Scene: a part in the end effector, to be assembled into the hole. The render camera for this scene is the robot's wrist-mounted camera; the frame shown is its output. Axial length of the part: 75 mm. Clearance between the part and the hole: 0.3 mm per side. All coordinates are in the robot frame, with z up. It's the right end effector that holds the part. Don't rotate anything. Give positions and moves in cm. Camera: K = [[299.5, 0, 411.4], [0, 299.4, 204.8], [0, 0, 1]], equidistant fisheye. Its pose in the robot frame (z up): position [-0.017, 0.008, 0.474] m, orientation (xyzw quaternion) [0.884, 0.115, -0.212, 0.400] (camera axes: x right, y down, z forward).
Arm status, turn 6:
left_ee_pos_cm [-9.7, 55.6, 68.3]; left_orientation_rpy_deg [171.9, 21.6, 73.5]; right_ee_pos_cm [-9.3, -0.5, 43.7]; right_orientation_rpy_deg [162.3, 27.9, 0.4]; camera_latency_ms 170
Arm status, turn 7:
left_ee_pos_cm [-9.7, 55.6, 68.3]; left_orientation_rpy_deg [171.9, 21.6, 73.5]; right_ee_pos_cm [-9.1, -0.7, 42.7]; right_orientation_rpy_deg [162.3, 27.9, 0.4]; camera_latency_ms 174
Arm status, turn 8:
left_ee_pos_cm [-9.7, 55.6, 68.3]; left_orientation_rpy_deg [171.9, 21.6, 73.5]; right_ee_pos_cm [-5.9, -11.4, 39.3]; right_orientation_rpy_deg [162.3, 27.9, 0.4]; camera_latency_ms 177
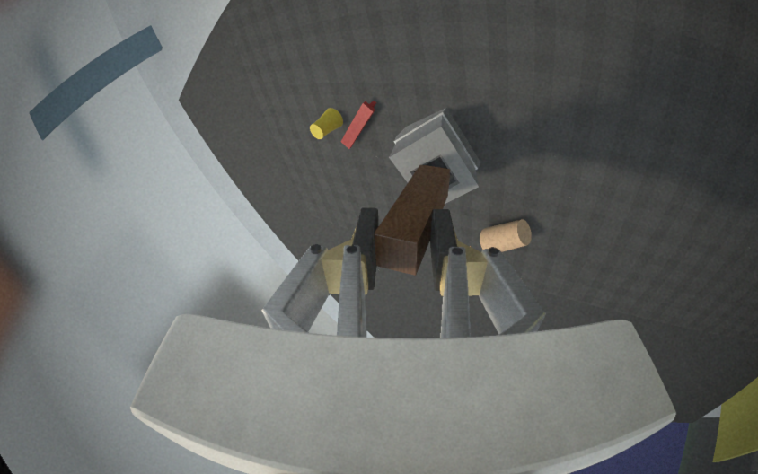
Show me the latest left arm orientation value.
[171.9, 21.6, 73.5]
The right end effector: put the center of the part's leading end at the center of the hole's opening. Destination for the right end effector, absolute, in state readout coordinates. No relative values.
[-6.0, -11.4, 39.1]
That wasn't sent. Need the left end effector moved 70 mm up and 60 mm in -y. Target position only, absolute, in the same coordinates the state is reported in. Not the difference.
[-9.7, 49.6, 75.3]
